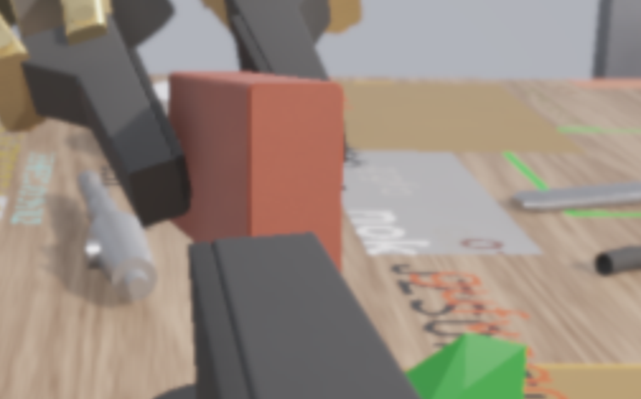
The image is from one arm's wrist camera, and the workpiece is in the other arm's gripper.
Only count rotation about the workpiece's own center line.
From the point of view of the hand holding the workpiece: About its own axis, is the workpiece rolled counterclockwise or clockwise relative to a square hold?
Counterclockwise
